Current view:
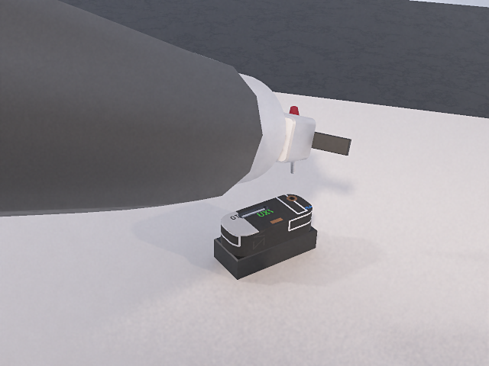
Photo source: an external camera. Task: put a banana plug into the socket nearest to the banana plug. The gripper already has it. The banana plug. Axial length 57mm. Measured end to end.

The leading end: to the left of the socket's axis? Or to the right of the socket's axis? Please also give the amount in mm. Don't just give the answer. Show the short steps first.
Leading end at [292, 173], socket at [291, 198]
Gap along the axis ≈ 27.4 mm
Pushed straight in, it lands at [290, 202]
Its miss has a component of 1.0 px to the left
Scale that way ≈ 1.23 px/mm
Offset = 1.0 / 1.23 = 0.8 mm
Final answer: 0.8 mm left
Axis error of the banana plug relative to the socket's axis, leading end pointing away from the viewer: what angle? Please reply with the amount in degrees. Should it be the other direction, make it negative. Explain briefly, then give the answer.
If it were straight, the banana plug would be seen about 60° from end-on
It's seen about 59° from end-on
Its tail end leans 60 - 59 = 1° toward the viewer, so its leading end points away from the viewer
Final answer: 1
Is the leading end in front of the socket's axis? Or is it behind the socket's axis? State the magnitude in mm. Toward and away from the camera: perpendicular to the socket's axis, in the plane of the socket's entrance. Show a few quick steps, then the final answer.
Leading end at [292, 173], socket at [291, 198]
Gap along the axis ≈ 27.4 mm
Pushed straight in, it lands at [290, 202]
Its miss has a component of 4.0 px toward the viewer
Scale that way ≈ 0.65 px/mm
Offset = 4.0 / 0.65 = 6.2 mm
Final answer: 6.2 mm in front
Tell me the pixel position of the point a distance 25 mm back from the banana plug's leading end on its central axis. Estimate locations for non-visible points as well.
[293, 145]
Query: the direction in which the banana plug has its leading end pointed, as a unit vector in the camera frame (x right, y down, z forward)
[0.02, 0.85, 0.53]
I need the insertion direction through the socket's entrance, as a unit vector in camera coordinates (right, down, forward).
[-0.02, 0.86, 0.51]
